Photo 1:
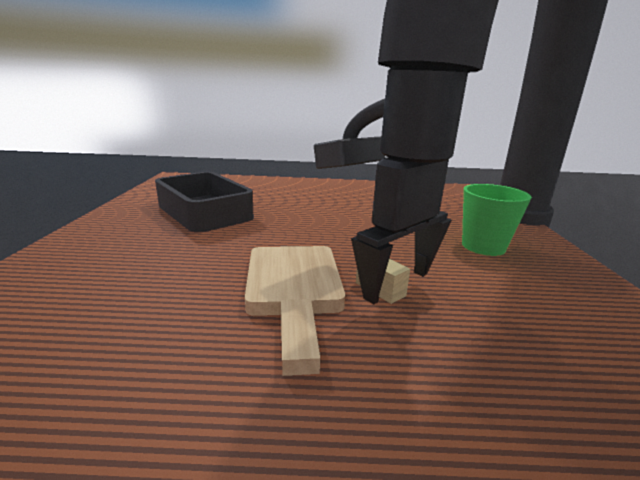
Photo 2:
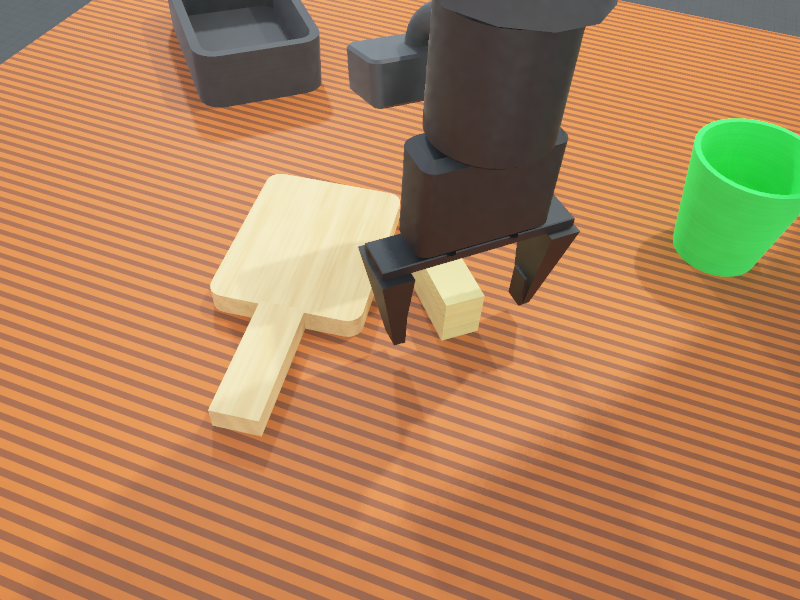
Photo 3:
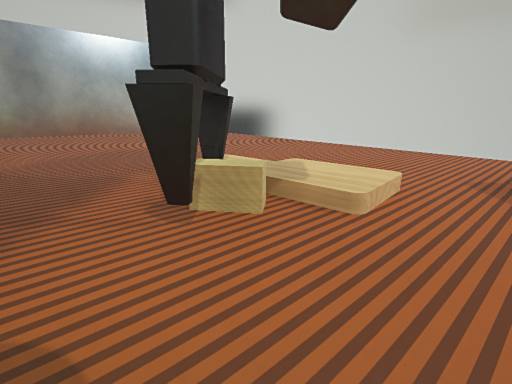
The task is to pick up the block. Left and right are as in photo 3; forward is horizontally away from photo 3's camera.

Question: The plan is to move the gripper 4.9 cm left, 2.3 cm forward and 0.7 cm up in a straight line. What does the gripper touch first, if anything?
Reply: Nothing
